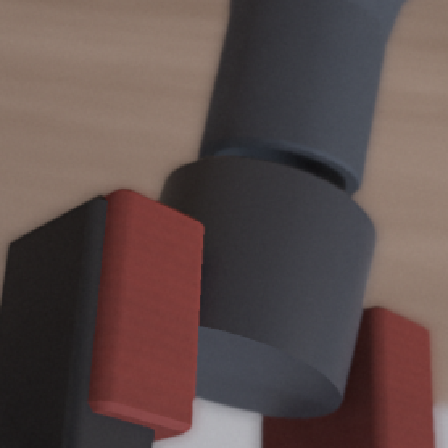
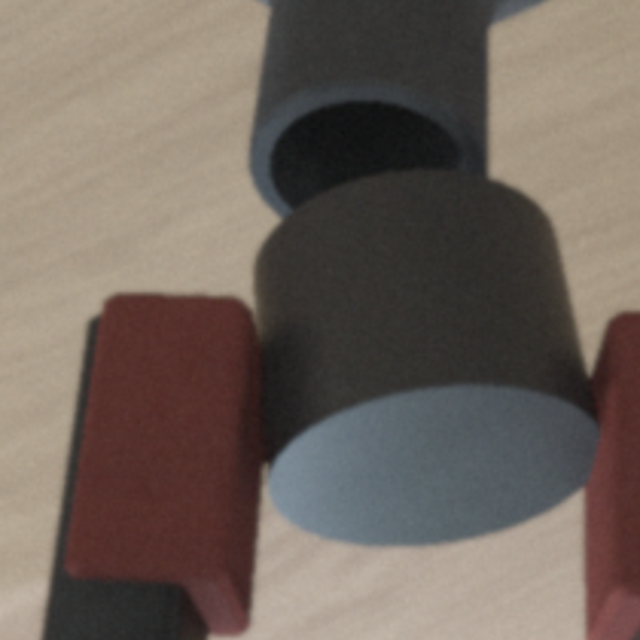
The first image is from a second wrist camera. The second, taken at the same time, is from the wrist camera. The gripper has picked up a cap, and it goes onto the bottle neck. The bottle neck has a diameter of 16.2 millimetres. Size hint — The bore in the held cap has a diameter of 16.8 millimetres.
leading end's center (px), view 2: (405,265)
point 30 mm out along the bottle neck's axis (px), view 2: (337,576)
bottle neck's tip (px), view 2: (368,173)
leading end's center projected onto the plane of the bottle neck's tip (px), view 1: (280,160)
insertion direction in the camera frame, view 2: [0.04, -0.78, 0.62]
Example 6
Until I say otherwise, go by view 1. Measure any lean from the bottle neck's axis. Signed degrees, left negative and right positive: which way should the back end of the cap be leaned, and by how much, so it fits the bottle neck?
+4°
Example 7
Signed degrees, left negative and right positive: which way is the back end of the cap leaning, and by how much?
-4°
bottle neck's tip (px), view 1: (278,174)
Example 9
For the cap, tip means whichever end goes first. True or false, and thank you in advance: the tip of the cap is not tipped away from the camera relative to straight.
False
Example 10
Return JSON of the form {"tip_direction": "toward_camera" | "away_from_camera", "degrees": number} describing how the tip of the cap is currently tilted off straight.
{"tip_direction": "away_from_camera", "degrees": 9}
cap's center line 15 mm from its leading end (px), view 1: (225,367)
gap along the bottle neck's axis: 0.0055 m
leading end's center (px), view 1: (268,215)
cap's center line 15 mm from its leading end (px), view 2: (435,466)
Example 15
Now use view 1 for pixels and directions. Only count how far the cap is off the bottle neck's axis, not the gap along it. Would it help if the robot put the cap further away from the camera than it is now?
Yes
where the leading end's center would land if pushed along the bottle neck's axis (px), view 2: (408,204)
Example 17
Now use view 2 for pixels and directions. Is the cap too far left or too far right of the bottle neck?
right
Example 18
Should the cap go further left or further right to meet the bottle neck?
left
